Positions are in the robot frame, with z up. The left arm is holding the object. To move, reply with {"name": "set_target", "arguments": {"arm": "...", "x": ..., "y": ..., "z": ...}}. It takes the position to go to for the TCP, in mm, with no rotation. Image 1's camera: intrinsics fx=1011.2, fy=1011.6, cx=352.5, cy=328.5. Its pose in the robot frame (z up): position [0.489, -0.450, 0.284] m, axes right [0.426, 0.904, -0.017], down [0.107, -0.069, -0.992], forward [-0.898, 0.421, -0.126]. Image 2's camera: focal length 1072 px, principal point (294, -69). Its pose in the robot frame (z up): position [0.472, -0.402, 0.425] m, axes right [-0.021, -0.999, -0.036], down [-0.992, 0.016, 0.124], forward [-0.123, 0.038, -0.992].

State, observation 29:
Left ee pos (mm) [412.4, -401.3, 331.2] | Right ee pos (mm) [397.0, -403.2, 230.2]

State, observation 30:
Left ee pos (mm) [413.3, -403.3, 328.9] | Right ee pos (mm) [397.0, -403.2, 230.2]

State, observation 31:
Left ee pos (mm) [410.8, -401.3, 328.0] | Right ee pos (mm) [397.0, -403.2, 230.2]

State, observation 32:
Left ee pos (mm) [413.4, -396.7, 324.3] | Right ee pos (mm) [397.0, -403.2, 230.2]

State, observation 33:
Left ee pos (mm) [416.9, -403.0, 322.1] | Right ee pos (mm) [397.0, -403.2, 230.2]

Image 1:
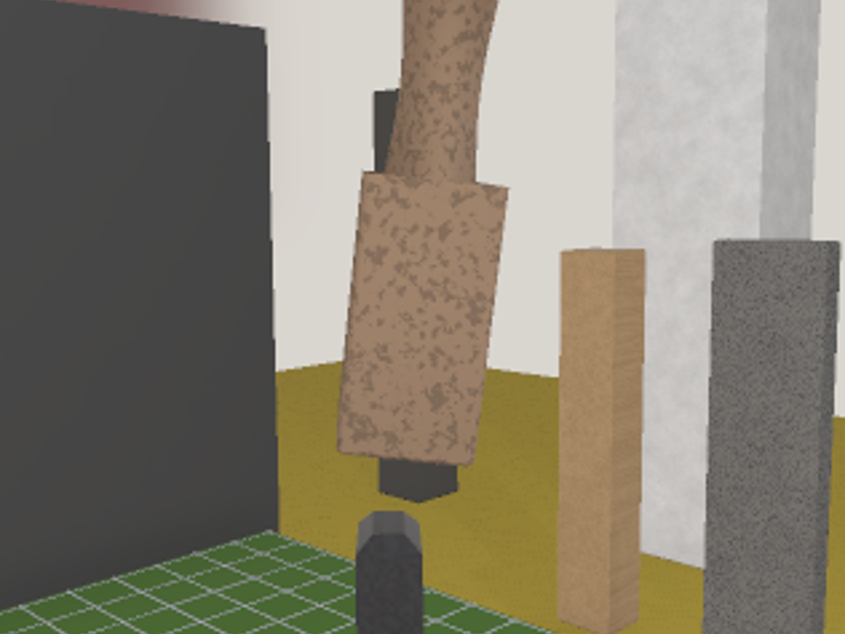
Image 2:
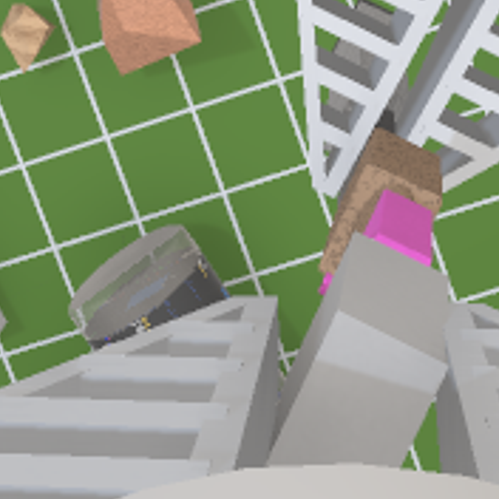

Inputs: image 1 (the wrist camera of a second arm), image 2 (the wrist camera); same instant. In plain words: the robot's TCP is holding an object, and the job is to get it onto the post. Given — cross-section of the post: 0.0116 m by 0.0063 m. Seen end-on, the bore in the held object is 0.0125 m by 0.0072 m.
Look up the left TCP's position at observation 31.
[410.8, -401.3, 328.0]
